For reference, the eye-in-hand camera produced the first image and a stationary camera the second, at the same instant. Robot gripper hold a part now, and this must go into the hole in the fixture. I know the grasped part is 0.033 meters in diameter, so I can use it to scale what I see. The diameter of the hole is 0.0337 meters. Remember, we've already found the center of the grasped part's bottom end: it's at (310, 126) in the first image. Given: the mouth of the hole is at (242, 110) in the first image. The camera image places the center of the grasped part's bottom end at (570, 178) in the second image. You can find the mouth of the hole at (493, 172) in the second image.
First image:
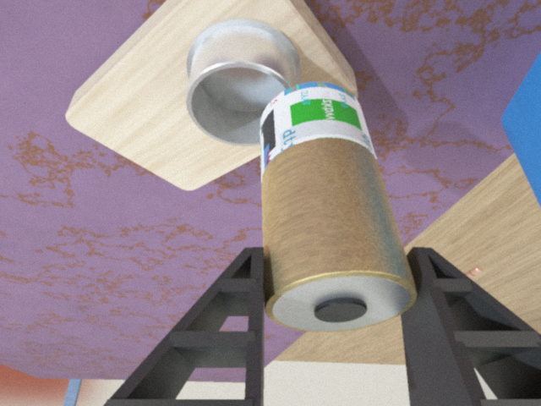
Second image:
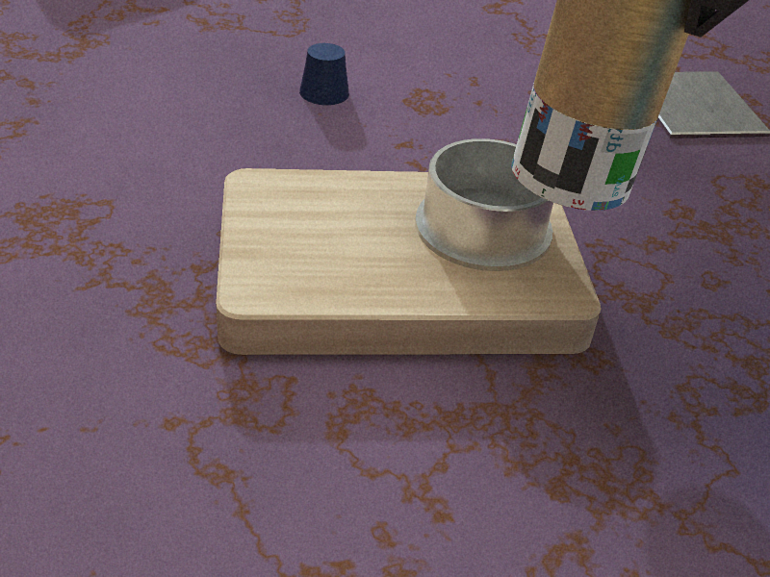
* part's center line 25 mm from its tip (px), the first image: (320, 184)
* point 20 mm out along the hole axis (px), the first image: (239, 156)
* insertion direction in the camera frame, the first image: [0.00, -0.84, 0.54]
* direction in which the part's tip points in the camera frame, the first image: [-0.04, -0.78, 0.62]
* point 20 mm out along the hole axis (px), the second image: (504, 111)
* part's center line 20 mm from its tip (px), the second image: (591, 112)
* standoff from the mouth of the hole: 8 mm
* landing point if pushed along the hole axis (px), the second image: (564, 201)
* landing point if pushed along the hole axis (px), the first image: (309, 109)
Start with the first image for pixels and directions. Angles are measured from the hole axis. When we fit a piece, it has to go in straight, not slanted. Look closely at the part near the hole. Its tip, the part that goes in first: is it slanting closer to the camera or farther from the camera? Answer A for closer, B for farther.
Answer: B
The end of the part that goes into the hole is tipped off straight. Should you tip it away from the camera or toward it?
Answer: toward
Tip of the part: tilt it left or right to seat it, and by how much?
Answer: Right by 2.1°
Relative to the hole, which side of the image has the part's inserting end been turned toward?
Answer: Left
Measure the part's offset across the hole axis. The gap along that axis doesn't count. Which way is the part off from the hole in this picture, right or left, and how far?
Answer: Right, 23 mm
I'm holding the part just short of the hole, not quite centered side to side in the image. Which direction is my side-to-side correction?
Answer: Leftward.
